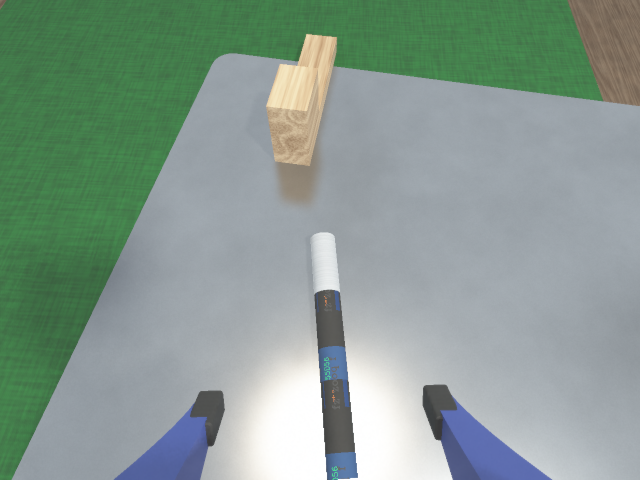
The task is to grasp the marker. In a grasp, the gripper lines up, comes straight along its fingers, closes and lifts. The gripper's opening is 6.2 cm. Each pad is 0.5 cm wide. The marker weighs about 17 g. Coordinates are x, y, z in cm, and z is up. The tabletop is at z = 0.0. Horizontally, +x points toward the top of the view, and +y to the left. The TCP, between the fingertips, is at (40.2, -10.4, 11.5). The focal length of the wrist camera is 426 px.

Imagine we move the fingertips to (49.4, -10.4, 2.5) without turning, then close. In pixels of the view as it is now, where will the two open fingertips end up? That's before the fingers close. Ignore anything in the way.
(272, 261) and (375, 258)

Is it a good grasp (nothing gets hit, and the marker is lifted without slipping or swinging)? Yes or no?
No

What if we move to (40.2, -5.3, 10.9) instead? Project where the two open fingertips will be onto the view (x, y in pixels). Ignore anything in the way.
(73, 403) and (262, 398)

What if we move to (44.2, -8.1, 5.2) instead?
(214, 333) and (341, 329)

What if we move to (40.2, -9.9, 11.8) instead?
(208, 399) and (410, 394)

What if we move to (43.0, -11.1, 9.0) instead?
(262, 335) and (418, 330)
